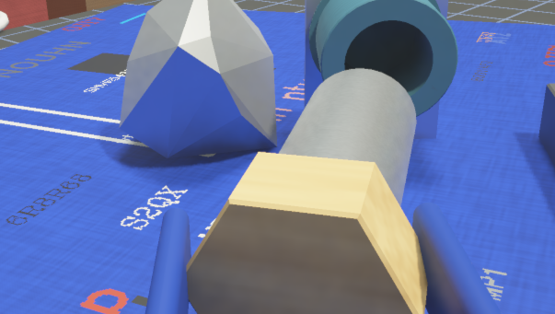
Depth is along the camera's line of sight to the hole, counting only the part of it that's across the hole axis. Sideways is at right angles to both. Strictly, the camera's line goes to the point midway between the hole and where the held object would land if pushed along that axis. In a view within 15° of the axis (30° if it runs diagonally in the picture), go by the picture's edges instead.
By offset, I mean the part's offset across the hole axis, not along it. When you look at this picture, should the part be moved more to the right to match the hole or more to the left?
right

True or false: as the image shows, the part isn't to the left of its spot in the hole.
False

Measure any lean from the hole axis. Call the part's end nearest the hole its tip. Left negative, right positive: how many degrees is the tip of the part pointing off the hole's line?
13°

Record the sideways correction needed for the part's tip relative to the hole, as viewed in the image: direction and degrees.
Left, 13°
